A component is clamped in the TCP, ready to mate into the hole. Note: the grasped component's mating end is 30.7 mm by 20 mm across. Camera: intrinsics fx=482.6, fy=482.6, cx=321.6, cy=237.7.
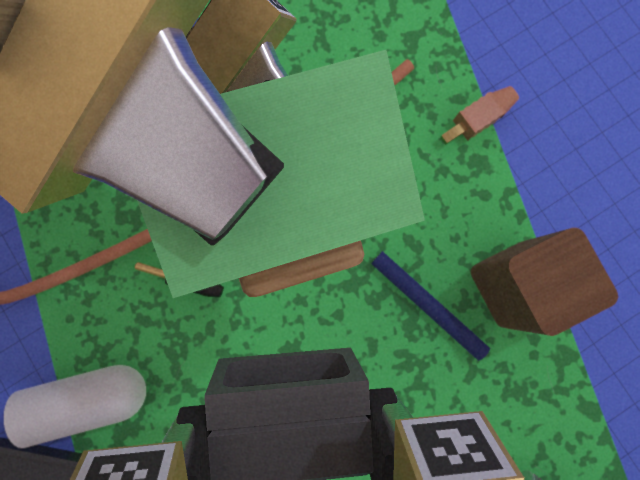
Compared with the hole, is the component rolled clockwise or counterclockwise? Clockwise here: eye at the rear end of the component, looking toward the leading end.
Counterclockwise
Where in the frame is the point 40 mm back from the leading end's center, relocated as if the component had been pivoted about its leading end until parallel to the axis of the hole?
(292, 112)
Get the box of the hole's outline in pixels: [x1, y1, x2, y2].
[220, 351, 352, 388]
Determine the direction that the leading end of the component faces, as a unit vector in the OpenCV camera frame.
[0.26, 0.94, 0.23]
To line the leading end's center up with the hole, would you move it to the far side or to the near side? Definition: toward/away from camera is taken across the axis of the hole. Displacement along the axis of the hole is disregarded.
Far side
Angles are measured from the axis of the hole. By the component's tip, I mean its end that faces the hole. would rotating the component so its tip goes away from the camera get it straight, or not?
no
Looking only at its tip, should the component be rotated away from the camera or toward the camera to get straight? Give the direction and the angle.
Toward the camera, 9°
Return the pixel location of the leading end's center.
(302, 270)
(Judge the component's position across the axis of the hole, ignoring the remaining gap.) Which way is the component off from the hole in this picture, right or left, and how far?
Right, 5.7 mm
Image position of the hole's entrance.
(286, 368)
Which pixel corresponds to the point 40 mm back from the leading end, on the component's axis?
(256, 114)
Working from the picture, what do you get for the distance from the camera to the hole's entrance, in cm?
13.1 cm
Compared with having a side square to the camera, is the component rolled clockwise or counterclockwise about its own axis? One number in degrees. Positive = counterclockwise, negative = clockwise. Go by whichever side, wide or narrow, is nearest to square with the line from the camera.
3
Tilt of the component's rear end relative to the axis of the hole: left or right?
Left
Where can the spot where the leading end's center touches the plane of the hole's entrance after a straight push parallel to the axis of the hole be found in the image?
(308, 368)
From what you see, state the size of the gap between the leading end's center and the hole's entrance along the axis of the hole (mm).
25.5 mm
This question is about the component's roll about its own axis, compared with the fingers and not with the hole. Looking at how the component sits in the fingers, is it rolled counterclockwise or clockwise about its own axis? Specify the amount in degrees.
Counterclockwise, 22 degrees
